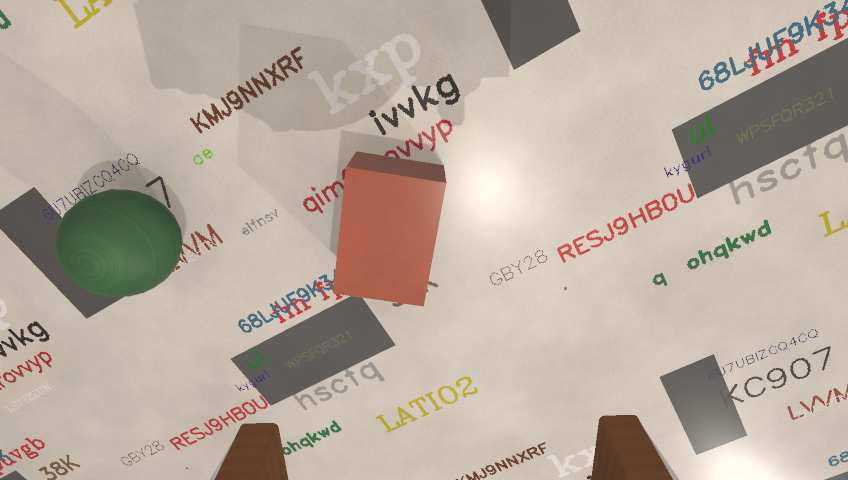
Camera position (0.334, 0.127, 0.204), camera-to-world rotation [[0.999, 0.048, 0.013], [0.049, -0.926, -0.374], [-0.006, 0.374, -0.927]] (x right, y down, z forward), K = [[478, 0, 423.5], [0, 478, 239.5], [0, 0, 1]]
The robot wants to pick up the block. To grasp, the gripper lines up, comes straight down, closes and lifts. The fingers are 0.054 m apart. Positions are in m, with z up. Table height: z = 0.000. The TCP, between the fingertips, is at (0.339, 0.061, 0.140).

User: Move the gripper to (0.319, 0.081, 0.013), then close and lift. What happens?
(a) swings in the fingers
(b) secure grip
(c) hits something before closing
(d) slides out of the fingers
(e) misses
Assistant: b
